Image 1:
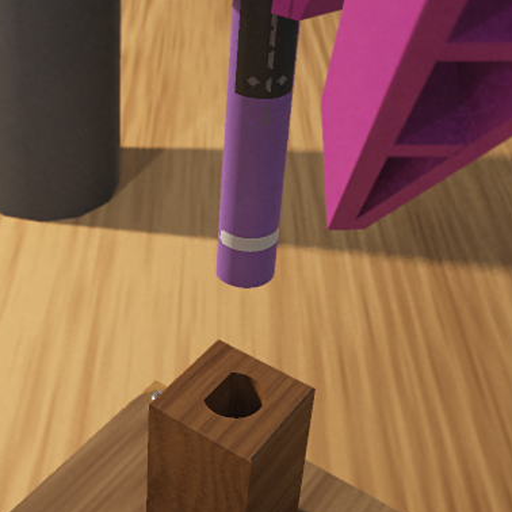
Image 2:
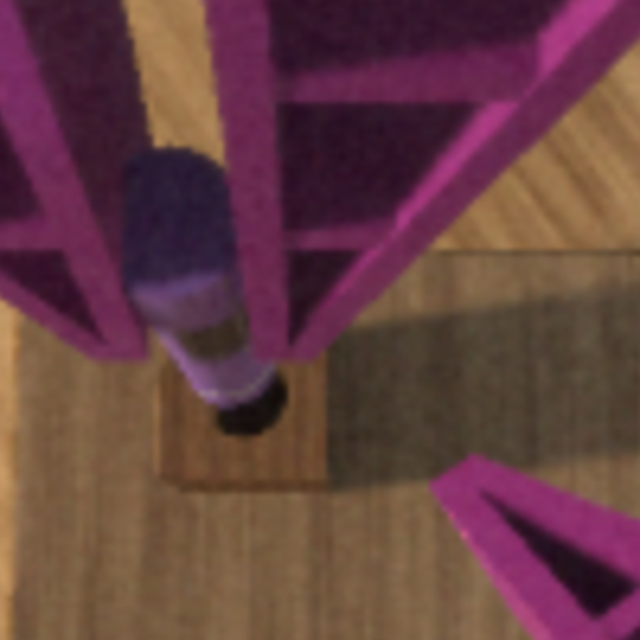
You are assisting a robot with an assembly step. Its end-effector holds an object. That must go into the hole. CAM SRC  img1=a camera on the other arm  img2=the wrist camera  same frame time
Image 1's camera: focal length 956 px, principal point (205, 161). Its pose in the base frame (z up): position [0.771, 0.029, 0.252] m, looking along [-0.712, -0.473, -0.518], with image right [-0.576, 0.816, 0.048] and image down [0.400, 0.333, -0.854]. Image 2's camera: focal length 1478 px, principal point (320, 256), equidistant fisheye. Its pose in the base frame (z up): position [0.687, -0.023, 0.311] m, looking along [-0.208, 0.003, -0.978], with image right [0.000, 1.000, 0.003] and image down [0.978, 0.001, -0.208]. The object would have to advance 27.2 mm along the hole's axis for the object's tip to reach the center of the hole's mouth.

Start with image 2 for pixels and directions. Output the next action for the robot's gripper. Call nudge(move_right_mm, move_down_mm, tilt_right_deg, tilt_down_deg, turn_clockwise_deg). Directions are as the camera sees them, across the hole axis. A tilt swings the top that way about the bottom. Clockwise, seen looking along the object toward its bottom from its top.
nudge(0.2, 0.3, 0, 0, 0)
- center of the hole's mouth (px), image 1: (233, 394)
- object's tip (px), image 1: (244, 269)
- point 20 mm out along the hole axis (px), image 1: (241, 305)
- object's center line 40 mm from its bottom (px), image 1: (262, 38)
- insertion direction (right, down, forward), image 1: [-0.05, 0.85, 0.52]
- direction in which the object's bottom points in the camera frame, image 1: [-0.04, 0.85, 0.52]
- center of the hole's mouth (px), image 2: (243, 392)
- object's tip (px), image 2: (228, 359)
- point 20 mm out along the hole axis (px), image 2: (234, 371)
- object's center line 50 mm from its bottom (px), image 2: (185, 262)
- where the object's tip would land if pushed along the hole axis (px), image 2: (241, 390)
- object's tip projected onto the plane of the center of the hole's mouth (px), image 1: (233, 393)
